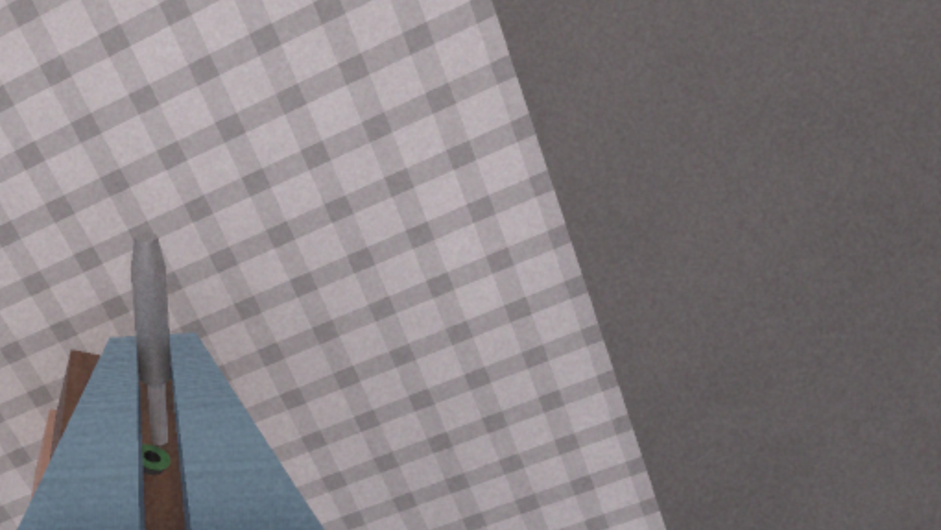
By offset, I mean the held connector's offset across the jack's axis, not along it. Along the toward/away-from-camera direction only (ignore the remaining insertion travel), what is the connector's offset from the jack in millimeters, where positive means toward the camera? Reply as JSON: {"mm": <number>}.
{"mm": 2.9}

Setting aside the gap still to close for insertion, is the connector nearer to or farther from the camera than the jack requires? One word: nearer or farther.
nearer

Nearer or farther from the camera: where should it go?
farther

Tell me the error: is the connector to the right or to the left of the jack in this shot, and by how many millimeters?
To the right, 0.7 millimeters

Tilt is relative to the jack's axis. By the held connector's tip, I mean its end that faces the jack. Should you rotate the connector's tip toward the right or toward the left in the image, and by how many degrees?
Toward the left, 16°

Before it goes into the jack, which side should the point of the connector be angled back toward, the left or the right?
It should be angled back toward the left.

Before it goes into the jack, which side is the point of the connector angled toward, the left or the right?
It's angled toward the right.
